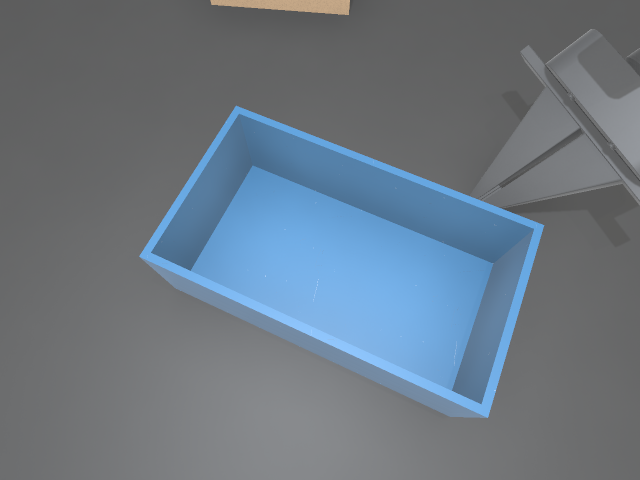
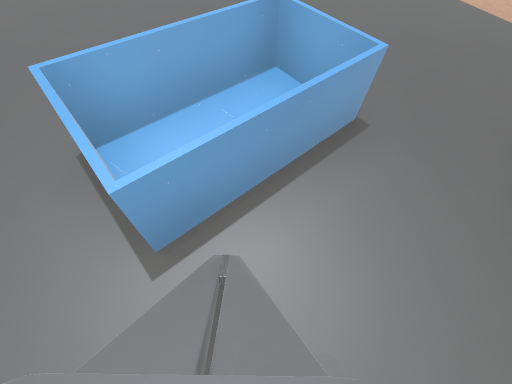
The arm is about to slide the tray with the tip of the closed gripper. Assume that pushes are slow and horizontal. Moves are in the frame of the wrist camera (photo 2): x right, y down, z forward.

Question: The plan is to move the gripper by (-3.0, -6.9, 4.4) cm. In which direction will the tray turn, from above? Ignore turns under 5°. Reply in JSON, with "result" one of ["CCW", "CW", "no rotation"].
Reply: {"result": "CW"}

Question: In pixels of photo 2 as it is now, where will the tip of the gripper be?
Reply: (189, 139)

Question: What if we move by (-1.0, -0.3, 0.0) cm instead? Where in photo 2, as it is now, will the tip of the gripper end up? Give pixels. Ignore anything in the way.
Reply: (207, 251)
